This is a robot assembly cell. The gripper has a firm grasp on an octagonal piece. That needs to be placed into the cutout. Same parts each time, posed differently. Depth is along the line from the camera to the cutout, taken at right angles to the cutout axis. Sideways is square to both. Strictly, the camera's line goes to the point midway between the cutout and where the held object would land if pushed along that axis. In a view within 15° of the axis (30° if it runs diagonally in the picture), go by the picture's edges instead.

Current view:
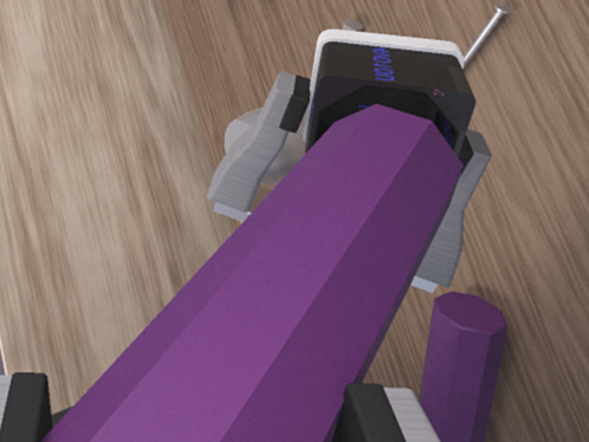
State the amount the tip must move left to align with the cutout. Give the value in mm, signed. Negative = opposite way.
2.2

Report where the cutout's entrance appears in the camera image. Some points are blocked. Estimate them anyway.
[381, 143]

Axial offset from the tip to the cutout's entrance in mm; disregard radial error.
6.4 mm

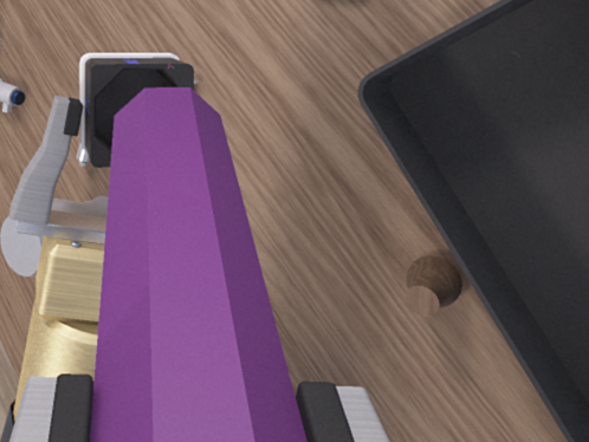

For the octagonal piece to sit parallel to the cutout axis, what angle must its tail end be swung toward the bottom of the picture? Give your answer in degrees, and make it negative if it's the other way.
-19

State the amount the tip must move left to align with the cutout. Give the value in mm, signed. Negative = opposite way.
2.3

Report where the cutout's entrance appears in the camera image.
[142, 115]

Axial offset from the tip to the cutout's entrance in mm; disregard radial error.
34.5 mm

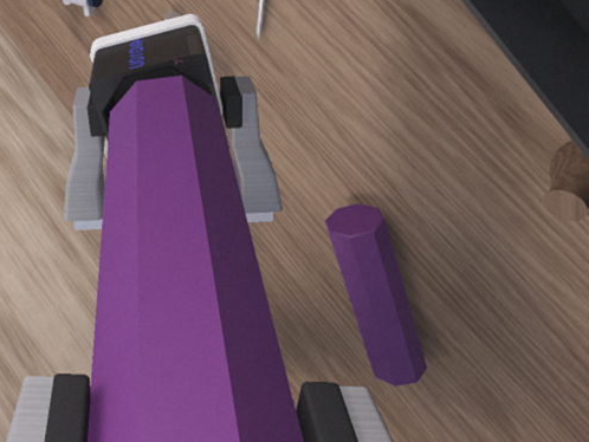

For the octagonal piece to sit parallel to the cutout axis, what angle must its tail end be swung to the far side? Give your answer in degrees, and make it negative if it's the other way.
-2

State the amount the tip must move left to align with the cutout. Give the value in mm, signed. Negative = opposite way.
1.5

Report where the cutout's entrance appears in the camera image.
[160, 118]

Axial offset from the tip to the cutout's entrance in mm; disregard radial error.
7.6 mm

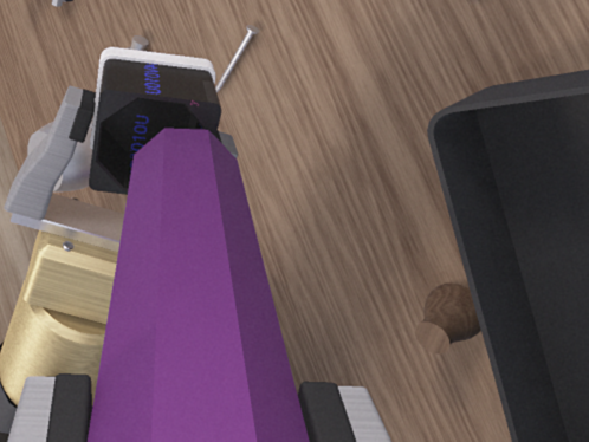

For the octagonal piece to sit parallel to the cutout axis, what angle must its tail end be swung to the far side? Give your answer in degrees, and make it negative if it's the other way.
9

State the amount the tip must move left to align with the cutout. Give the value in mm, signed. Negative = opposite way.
10.6

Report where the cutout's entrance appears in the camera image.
[152, 149]

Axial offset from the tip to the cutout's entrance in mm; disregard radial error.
3.1 mm

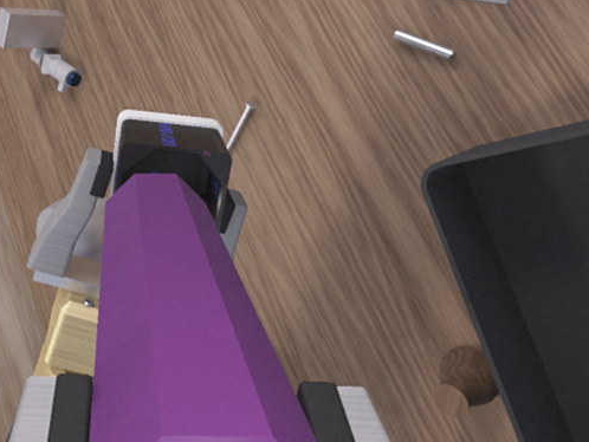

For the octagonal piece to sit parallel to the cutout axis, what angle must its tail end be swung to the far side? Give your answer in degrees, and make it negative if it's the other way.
8

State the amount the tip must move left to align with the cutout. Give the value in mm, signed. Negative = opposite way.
-6.9

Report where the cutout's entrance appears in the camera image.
[169, 198]

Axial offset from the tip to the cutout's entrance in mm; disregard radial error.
13.4 mm

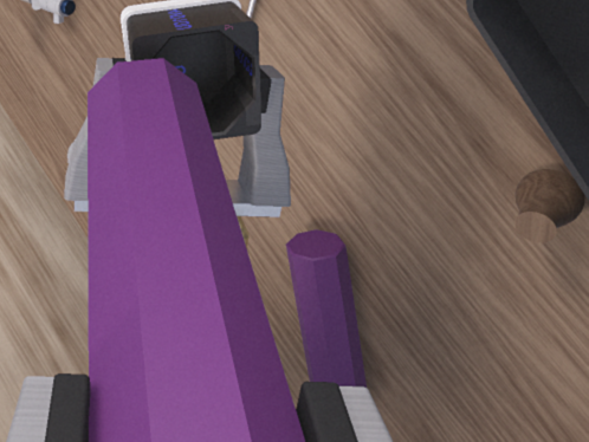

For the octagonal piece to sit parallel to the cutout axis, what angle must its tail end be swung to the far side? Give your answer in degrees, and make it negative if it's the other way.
-10

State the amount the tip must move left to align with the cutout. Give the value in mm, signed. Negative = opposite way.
-20.3

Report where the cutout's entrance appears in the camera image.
[198, 87]

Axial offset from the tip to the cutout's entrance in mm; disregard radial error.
5.0 mm

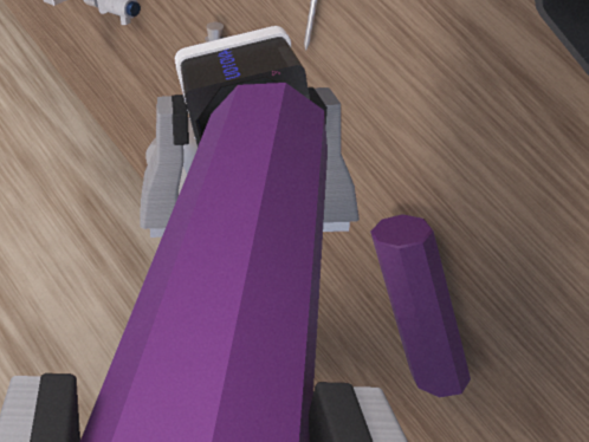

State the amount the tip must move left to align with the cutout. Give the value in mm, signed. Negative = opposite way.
4.8

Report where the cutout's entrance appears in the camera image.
[253, 128]

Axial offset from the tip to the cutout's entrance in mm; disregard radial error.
16.0 mm

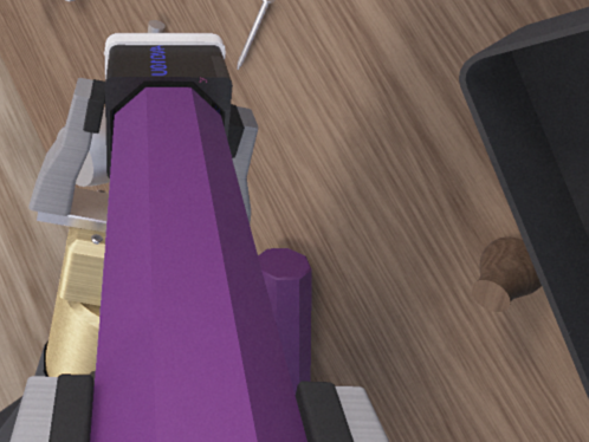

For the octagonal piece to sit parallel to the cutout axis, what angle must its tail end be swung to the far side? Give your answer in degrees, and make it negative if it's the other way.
0

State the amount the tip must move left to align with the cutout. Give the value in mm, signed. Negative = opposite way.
0.0

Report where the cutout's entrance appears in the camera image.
[166, 131]

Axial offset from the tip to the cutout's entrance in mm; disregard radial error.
0.1 mm
